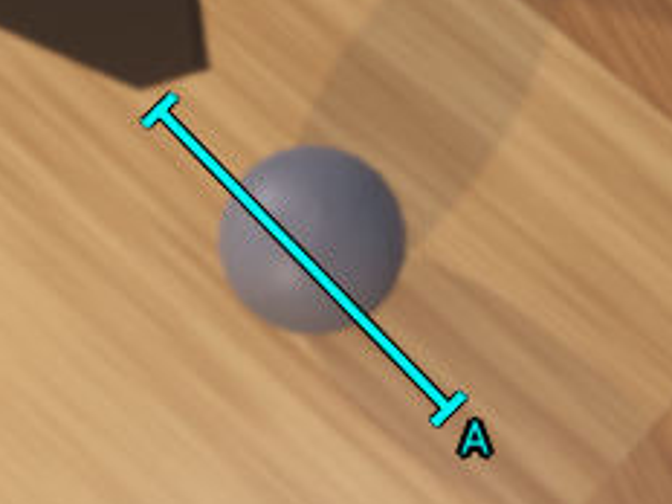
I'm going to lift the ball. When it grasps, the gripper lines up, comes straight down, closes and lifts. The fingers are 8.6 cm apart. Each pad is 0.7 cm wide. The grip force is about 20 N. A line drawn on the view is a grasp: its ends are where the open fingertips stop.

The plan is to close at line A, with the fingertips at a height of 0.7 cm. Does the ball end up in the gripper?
Yes.
